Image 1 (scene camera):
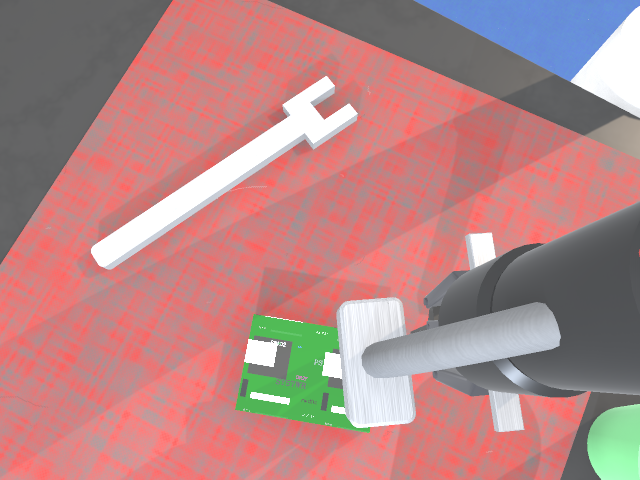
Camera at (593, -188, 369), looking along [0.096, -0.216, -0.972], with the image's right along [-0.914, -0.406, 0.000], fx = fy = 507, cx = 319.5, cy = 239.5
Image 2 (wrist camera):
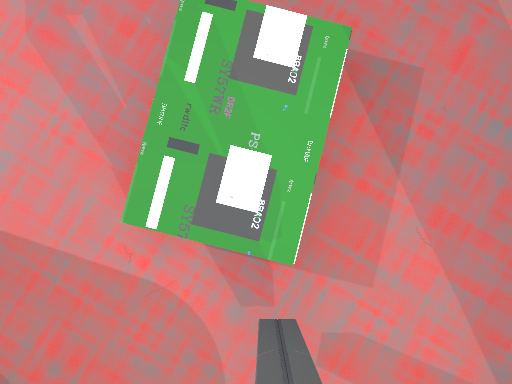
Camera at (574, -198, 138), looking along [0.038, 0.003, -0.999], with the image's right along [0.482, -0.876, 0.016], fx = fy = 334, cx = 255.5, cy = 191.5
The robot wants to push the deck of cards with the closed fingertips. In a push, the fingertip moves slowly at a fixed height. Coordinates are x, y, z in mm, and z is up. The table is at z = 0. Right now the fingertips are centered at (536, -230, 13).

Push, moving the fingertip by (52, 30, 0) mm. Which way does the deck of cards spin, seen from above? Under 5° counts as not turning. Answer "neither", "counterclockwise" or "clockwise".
counterclockwise

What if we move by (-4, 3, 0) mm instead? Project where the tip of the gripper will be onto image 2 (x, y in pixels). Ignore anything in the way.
(264, 342)

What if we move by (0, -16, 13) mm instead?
(322, 376)

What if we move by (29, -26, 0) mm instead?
(377, 301)

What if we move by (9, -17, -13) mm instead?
(322, 325)

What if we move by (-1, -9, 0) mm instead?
(297, 351)
